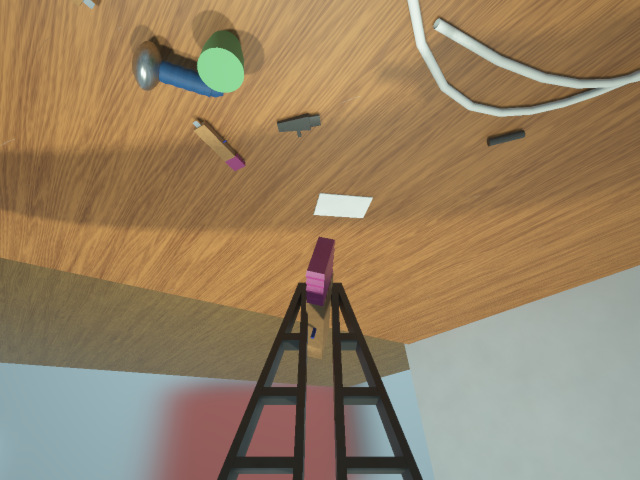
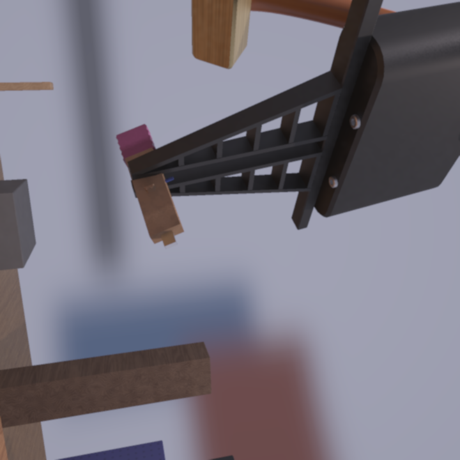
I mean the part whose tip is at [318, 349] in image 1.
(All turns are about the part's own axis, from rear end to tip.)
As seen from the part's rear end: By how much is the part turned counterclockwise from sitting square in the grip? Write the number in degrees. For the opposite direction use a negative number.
-14.1
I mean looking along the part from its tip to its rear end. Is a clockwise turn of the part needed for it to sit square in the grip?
yes
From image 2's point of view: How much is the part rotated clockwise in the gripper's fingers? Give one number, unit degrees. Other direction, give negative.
-14.1
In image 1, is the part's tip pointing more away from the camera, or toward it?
away
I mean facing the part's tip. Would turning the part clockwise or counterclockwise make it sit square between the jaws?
clockwise
